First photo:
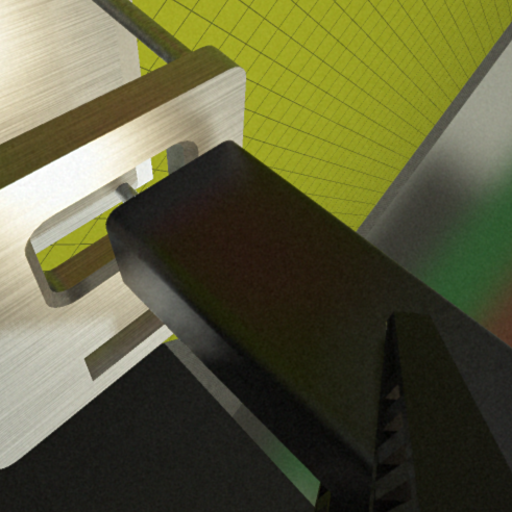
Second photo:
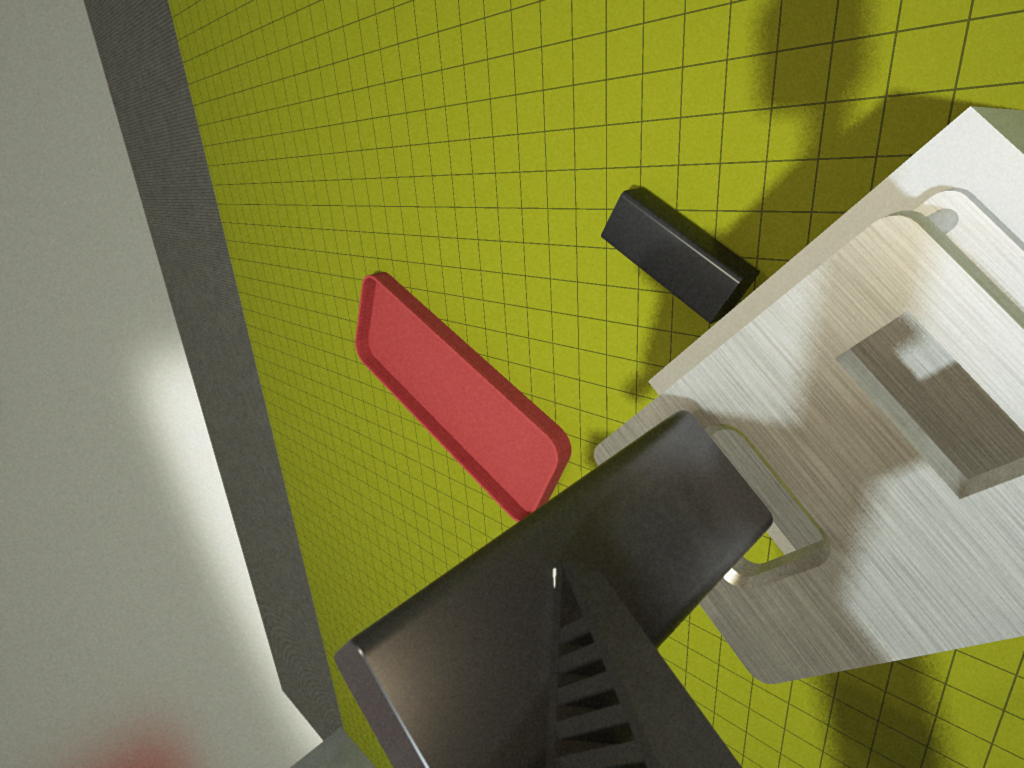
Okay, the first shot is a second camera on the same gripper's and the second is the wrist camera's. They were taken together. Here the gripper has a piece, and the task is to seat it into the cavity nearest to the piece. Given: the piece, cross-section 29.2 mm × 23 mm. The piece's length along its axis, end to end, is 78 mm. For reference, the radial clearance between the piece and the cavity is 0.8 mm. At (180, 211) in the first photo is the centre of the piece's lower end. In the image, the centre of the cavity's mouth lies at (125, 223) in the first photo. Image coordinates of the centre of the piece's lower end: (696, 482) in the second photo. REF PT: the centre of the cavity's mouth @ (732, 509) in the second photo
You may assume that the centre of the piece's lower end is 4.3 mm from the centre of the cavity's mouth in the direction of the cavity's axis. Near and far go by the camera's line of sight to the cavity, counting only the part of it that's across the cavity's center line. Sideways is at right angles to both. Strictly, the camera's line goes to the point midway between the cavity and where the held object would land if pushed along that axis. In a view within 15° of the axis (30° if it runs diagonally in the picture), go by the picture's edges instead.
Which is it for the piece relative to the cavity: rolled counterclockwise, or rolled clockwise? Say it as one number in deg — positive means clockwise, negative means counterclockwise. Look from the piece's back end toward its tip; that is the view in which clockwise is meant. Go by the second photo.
0

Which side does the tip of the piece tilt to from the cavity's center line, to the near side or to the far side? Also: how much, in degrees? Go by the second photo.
7 degrees to the near side

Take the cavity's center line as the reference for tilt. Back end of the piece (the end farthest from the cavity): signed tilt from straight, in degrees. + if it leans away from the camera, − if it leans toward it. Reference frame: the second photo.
7°

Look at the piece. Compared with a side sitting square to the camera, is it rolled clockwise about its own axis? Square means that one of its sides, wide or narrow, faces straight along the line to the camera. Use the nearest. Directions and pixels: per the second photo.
Yes

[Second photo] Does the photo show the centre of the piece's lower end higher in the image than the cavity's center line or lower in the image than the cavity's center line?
Higher

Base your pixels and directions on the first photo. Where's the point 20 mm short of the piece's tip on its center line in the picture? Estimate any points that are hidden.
(249, 270)

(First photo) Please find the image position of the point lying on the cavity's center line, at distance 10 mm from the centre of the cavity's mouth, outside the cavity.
(158, 257)

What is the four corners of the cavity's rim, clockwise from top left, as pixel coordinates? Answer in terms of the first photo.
(32, 235), (189, 142), (192, 215), (60, 306)

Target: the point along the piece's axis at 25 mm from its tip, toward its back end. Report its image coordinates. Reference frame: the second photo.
(624, 542)

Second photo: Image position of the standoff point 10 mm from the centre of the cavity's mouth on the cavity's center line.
(711, 530)

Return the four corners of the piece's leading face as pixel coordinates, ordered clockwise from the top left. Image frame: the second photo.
(627, 448), (685, 404), (780, 523), (705, 552)

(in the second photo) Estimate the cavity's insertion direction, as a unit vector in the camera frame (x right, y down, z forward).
[0.69, -0.31, 0.66]

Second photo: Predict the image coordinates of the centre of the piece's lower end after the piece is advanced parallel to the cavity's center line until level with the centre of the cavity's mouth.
(705, 473)

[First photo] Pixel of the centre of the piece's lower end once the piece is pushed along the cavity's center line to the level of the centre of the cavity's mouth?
(166, 197)
